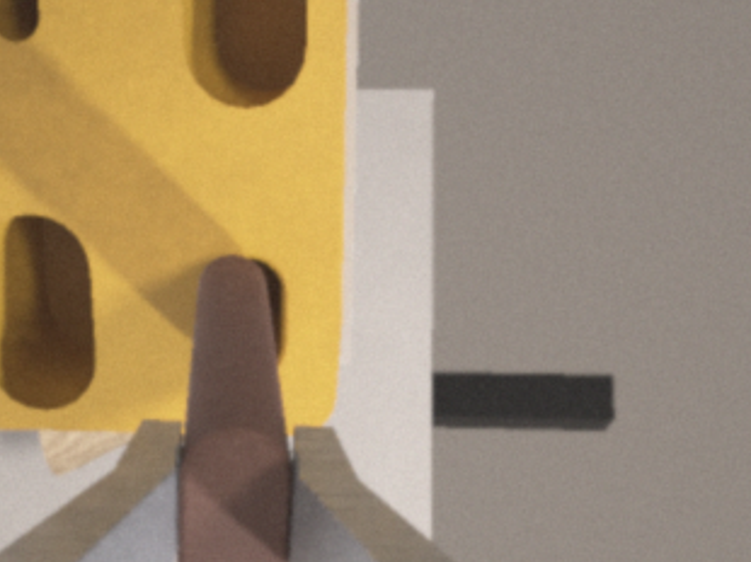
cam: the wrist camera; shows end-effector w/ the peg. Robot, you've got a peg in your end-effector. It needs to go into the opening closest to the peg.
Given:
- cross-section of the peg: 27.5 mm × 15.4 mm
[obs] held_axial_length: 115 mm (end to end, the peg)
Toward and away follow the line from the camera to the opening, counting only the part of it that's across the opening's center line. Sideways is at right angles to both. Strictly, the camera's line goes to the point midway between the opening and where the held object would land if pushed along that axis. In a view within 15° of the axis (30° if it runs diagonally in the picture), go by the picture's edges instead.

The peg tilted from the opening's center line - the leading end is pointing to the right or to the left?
Left
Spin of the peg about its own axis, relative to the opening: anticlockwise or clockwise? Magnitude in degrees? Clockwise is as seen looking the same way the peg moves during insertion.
3° clockwise
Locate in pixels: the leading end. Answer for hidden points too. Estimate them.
(231, 313)
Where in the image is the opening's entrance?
(248, 317)
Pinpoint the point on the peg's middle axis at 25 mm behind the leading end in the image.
(231, 343)
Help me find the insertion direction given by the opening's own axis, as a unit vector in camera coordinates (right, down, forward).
[0.08, -0.34, 0.94]
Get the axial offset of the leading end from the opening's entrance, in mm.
4
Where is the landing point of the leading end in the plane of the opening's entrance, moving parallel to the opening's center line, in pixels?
(233, 309)
